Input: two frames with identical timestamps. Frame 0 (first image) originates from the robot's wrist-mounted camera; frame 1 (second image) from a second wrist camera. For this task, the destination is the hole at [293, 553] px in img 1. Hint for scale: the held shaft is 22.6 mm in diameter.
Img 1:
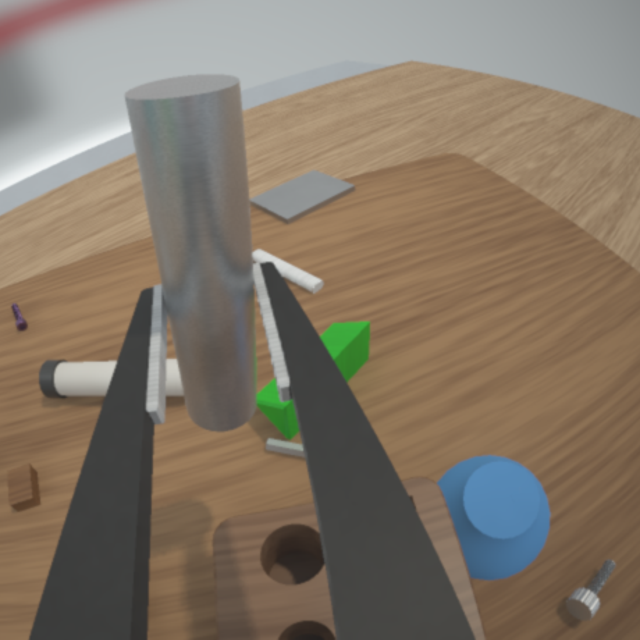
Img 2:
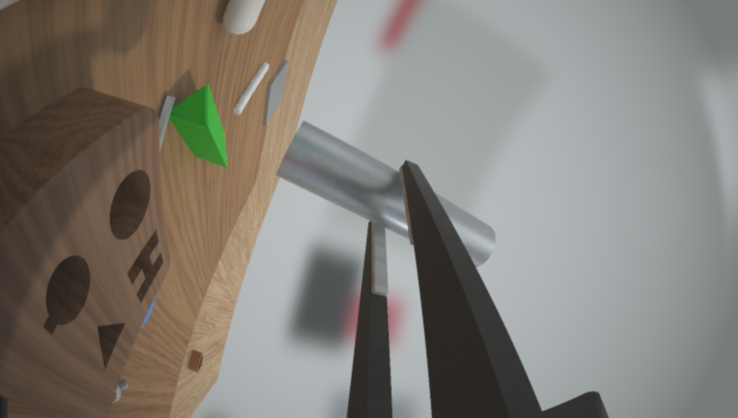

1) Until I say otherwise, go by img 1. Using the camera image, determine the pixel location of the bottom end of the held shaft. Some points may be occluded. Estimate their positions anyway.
(221, 402)
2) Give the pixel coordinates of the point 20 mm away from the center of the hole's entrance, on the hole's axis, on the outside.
(290, 534)
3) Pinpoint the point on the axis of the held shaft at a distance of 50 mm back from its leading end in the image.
(207, 274)
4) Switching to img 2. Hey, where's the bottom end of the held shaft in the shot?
(289, 147)
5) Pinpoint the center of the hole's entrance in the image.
(131, 205)
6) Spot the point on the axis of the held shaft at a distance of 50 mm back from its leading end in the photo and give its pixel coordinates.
(402, 205)
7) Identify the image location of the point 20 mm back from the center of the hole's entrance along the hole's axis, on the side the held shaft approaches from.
(181, 227)
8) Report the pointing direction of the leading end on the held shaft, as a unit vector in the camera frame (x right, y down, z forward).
[-0.85, -0.42, -0.31]
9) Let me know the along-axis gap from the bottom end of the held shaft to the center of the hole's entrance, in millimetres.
42.1 mm
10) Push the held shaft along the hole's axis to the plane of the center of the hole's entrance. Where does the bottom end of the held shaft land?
(191, 114)
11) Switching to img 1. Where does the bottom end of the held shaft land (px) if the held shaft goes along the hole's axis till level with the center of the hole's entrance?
(241, 467)
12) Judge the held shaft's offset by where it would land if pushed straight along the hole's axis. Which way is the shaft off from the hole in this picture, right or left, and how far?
Left, 10.5 mm
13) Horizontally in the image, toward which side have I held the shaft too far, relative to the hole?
The left.
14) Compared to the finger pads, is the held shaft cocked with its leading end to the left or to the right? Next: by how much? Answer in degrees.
left, 7°
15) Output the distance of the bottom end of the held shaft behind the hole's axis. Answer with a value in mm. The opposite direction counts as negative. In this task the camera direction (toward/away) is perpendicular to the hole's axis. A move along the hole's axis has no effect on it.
+40.5
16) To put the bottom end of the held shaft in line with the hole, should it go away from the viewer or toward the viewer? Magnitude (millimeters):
toward, 40.5 mm
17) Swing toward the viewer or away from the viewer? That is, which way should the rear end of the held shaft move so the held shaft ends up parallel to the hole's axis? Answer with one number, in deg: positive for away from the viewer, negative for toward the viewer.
+1
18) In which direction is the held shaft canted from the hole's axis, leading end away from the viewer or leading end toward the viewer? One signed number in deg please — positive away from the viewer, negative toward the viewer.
+1
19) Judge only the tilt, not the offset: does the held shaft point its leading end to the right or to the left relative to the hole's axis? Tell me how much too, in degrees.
left, 7°
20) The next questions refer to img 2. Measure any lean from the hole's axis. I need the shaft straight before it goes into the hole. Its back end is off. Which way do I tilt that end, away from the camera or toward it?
Toward the camera.
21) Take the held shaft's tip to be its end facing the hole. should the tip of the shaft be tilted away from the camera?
yes
